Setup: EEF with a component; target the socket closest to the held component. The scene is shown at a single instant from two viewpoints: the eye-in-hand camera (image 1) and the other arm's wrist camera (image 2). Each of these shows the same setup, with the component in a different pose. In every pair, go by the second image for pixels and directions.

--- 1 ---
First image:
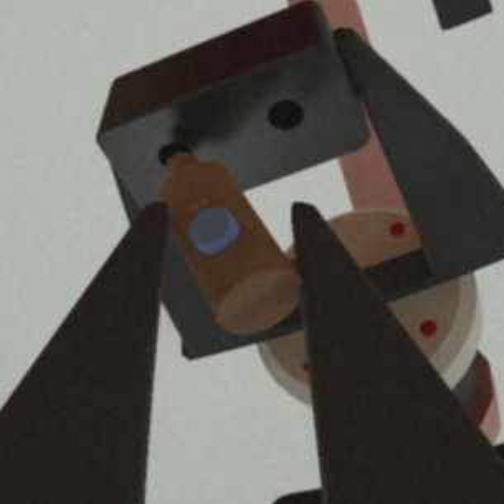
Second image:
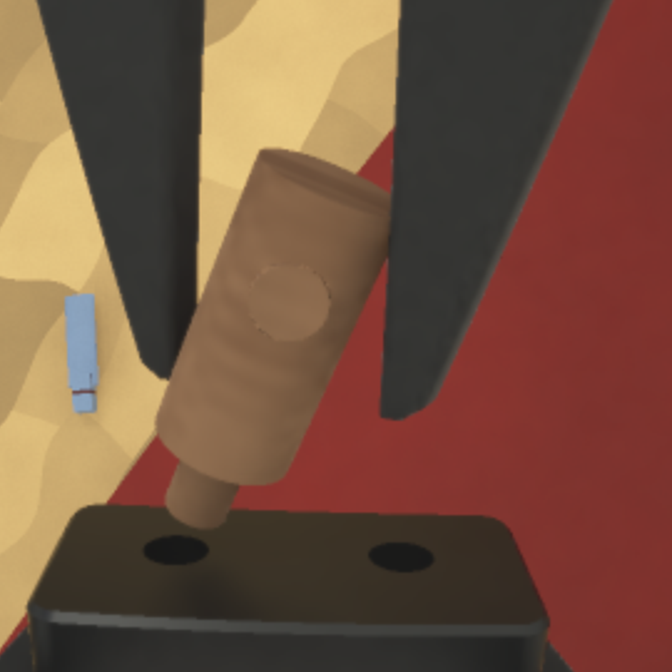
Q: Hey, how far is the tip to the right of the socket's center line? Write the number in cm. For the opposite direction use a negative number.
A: +0.18
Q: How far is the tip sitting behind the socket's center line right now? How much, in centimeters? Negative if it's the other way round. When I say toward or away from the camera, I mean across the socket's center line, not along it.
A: +0.03
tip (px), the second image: (194, 509)
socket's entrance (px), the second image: (176, 549)
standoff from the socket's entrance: 0.41 cm

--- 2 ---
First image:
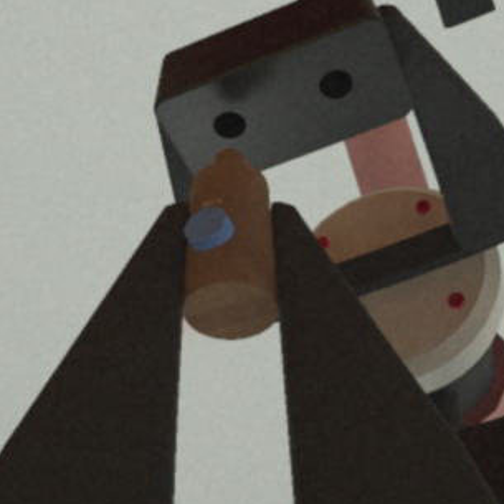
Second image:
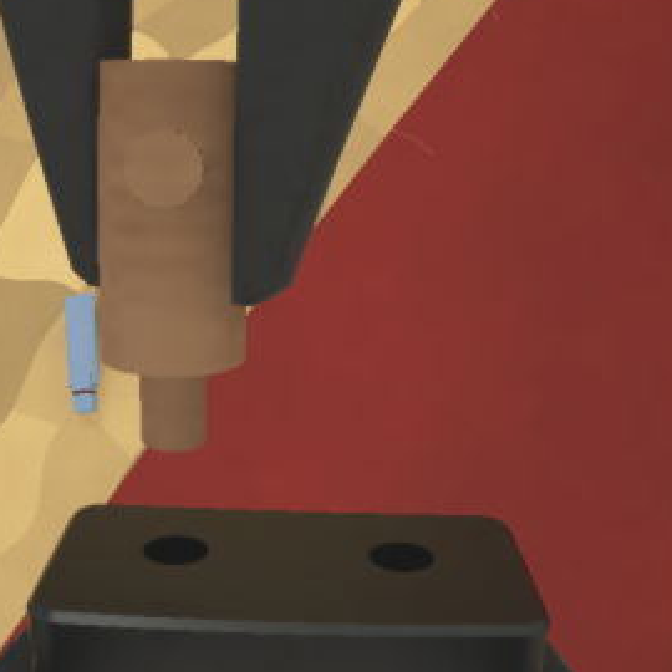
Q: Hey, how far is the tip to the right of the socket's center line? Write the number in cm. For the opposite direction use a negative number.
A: 0.00
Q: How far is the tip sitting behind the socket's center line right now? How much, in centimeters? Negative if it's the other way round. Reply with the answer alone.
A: 0.00
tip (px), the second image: (173, 440)
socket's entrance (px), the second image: (176, 549)
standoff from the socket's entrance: 1.11 cm

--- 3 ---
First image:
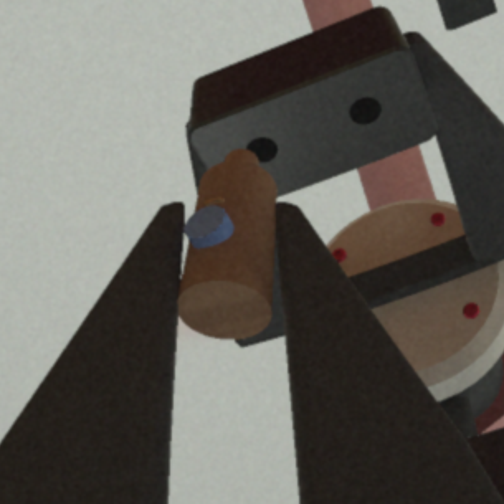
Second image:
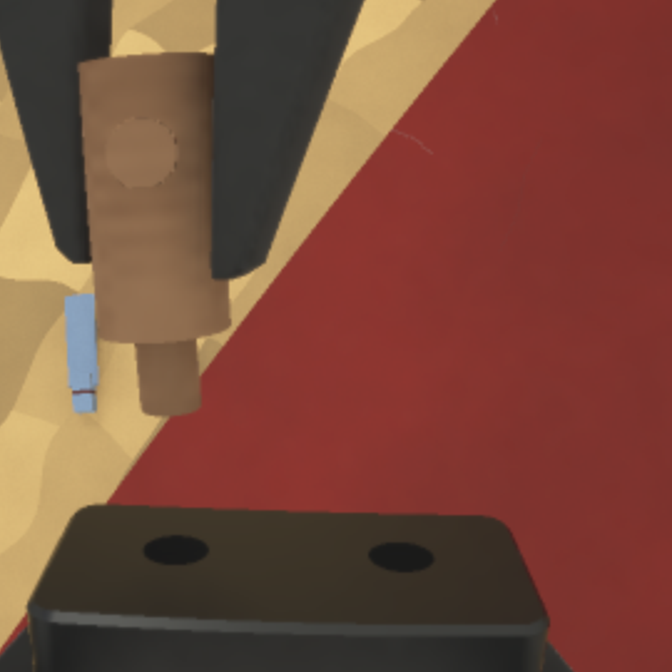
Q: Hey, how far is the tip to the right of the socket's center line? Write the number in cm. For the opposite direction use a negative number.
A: -0.02
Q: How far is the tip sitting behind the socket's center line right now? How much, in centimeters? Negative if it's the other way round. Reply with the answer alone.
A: +0.75
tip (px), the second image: (171, 408)
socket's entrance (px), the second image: (176, 549)
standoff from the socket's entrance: 1.16 cm

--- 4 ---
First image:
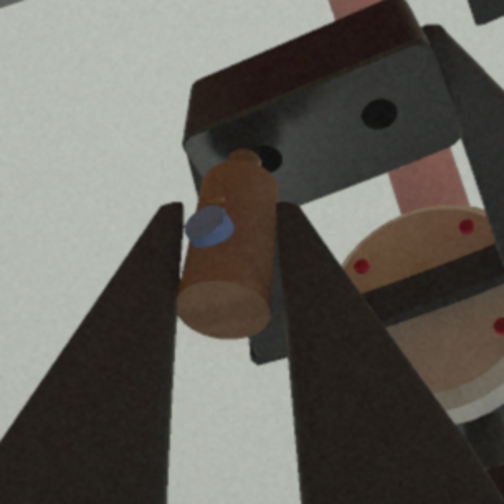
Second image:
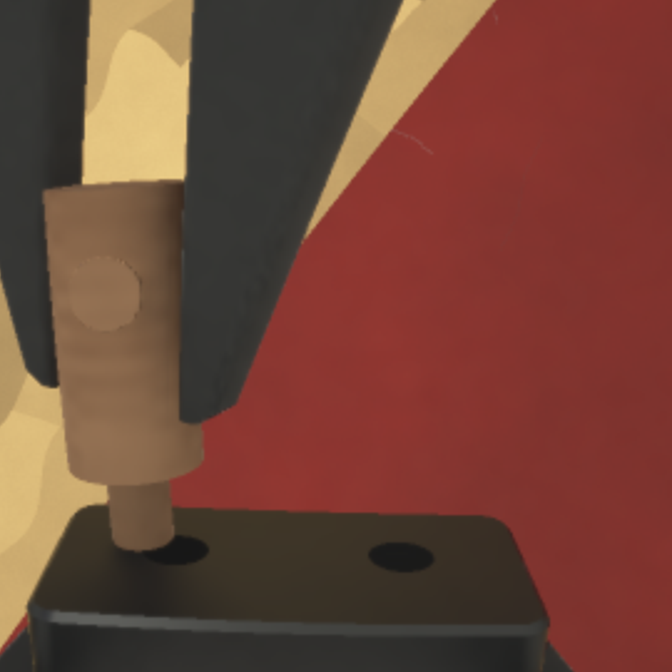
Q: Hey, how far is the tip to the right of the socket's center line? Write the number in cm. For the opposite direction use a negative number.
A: -0.31
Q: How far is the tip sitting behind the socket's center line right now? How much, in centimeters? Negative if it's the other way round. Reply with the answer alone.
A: +0.19
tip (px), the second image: (143, 538)
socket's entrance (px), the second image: (176, 549)
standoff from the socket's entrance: 0.04 cm

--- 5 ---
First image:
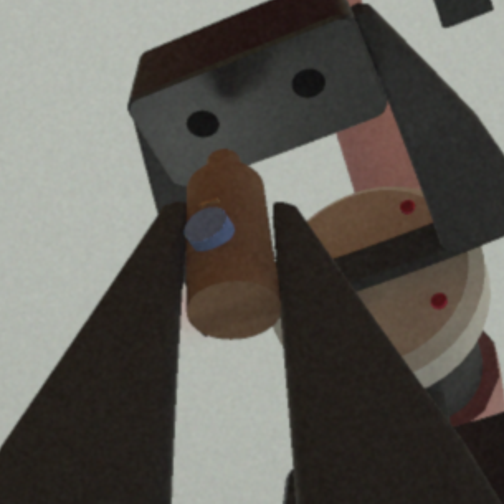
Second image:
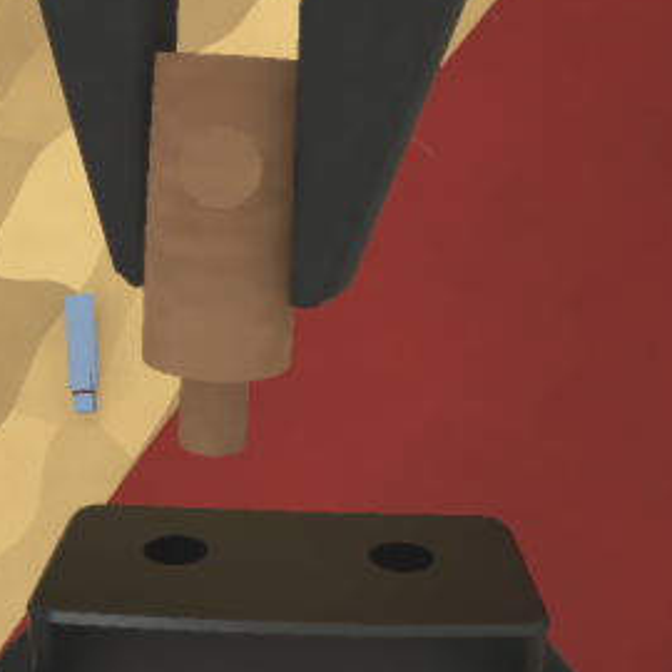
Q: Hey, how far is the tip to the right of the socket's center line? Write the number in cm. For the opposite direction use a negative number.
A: +0.34
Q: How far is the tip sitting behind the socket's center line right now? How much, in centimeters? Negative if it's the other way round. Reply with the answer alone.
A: -0.21
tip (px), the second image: (211, 443)
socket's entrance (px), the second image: (176, 549)
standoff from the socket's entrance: 1.15 cm

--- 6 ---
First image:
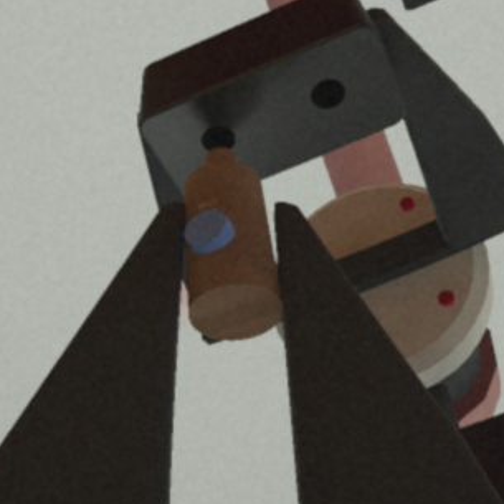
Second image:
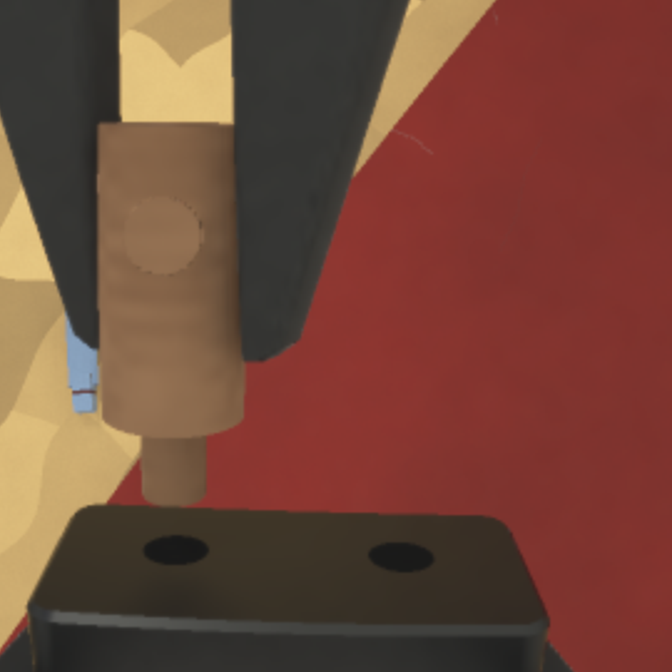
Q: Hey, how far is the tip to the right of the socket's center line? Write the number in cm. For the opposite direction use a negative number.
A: 0.00
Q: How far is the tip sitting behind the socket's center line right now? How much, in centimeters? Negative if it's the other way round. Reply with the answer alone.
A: -0.01
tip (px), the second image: (174, 494)
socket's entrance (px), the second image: (176, 549)
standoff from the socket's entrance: 0.58 cm
